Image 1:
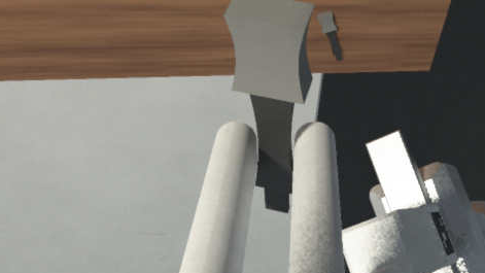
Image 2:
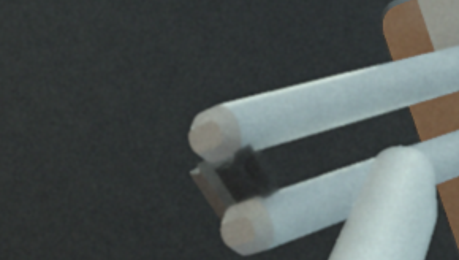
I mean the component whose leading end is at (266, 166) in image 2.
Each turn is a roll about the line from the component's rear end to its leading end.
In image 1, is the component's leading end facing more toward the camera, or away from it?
away
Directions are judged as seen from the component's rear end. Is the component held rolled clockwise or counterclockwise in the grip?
clockwise
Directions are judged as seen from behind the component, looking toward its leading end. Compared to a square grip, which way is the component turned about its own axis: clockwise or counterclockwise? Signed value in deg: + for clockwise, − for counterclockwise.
+14
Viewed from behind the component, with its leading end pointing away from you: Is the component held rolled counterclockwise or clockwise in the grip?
clockwise
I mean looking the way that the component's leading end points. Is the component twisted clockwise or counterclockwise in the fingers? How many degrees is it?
14° clockwise
